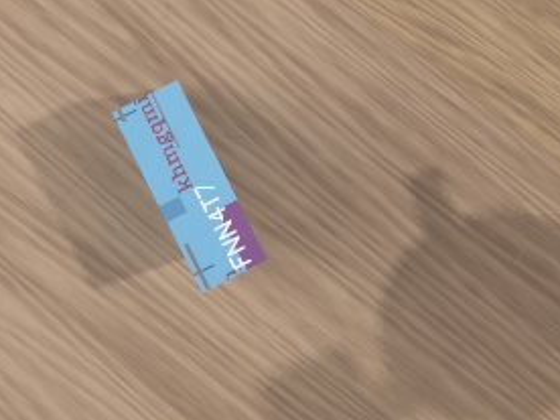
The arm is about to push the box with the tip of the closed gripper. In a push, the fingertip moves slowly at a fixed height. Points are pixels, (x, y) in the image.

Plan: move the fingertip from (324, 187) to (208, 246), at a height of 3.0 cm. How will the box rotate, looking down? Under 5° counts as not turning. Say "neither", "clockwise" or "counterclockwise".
clockwise

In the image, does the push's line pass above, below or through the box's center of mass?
Below it

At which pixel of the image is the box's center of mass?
(185, 177)

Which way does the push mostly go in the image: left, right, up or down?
left
